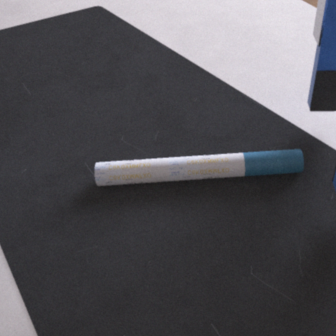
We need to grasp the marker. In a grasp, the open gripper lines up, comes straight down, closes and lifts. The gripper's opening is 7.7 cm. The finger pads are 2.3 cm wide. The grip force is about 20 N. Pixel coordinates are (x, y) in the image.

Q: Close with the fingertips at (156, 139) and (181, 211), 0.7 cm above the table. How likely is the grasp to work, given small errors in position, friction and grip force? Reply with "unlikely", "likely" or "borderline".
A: likely
